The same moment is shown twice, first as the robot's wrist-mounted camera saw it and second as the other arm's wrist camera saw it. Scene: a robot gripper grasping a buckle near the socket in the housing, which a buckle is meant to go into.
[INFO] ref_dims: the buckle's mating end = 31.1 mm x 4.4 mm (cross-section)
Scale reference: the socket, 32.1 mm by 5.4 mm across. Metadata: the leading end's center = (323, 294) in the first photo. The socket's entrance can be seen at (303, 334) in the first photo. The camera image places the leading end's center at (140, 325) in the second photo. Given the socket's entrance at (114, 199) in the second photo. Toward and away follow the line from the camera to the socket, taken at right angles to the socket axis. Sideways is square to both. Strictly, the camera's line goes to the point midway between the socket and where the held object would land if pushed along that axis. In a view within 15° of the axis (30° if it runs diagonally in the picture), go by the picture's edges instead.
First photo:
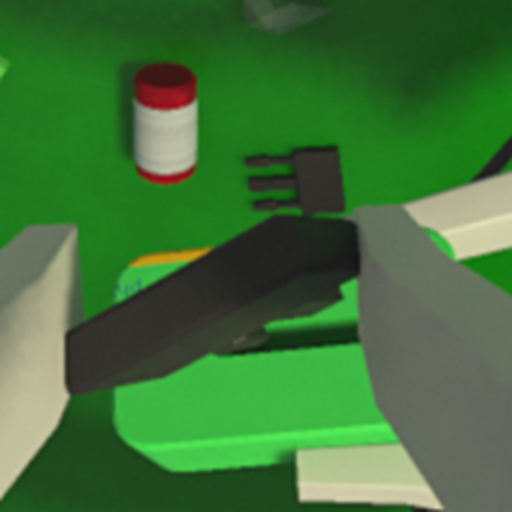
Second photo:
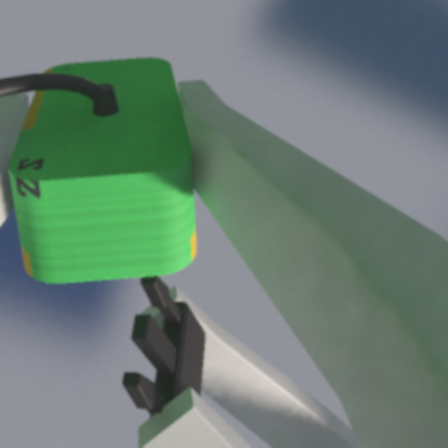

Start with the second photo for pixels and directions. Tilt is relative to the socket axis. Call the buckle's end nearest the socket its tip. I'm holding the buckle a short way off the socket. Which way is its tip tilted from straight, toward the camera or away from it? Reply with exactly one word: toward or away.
toward
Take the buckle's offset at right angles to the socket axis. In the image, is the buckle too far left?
No
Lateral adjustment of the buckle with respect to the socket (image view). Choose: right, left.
Left
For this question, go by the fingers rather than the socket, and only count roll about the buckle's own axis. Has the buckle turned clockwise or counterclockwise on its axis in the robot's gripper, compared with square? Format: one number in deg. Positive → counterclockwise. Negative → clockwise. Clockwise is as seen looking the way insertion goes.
22
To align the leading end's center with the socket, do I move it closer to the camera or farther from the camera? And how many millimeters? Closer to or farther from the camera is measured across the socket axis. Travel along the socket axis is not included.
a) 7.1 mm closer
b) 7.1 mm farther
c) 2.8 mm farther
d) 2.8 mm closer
b
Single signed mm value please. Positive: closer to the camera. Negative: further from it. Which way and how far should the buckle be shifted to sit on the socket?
-7.1
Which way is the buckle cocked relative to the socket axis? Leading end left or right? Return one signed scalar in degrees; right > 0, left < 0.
-18
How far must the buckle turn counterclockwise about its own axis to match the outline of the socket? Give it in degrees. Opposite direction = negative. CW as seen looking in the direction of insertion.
-17
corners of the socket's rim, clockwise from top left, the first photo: (214, 328), (391, 310), (394, 340), (215, 358)
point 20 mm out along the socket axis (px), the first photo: (287, 301)
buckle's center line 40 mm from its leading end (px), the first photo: (187, 306)
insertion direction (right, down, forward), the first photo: [0.14, 0.45, 0.88]
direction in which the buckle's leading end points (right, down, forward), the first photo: [0.43, 0.12, 0.90]
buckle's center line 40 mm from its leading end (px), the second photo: (186, 385)
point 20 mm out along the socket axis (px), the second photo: (121, 265)
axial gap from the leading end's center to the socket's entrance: 33.1 mm
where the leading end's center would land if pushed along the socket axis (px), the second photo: (130, 214)
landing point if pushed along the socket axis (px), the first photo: (343, 351)
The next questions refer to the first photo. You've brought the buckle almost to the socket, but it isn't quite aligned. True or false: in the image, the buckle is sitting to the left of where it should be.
False
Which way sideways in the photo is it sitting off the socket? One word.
right
